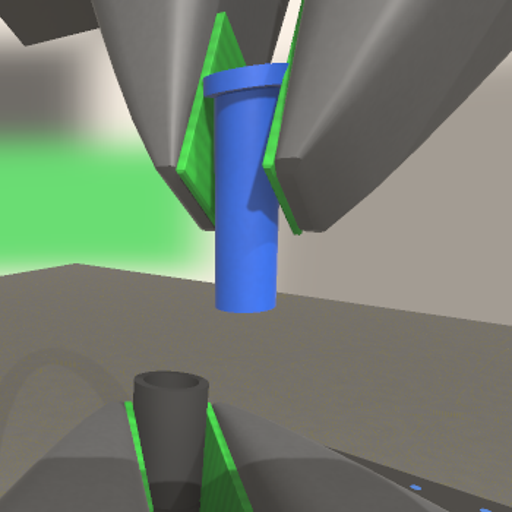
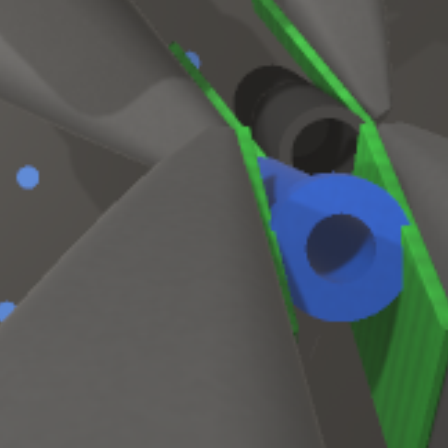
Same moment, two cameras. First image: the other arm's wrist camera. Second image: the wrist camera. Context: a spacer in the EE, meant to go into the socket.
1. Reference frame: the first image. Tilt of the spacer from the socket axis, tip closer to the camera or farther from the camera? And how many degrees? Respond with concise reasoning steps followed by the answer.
If it were straight, the spacer would be seen about 82° from end-on
It's seen about 76° from end-on
Its rear end leans 82 - 76 = 6° closer to the camera, so its tip points farther from the camera
Answer: farther, 6°
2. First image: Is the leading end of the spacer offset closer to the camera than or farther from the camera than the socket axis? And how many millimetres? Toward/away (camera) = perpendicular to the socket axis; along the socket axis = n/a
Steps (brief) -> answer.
The first image: tip at [244, 305], socket at [171, 380]
The second image: tip at [261, 196], socket at [328, 154]
Let g be the gap along the axis, d the offset away from the first image's camera, and s the offset to the right in the first image
s ≈ 8.7 mm
In the first image it looks 10.1 mm out along the axis: 0.96 g + 0.27 d - 0.02 s = 10.1
In the second image it looks -1.7 mm out along the axis: 0.31 g + 0.86 d - 0.41 s = -1.7
Solving: g = 11.2 mm, d = -1.9 mm
Answer: closer, 1.9 mm
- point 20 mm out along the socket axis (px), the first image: [179, 233]
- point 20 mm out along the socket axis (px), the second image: [384, 205]
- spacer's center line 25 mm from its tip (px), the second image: [333, 244]
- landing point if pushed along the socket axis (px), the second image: [242, 168]
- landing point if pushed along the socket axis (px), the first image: [237, 390]
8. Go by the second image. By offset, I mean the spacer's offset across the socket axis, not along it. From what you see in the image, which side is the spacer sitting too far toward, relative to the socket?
The left
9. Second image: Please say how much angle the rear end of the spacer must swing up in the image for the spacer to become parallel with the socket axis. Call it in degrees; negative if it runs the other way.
-7
